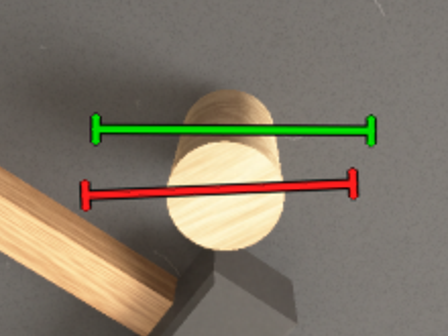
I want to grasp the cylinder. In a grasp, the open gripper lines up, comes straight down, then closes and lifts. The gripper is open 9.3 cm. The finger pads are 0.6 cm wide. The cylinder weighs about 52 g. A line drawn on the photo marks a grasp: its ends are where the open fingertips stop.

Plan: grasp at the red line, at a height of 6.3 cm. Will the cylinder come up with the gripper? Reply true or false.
true
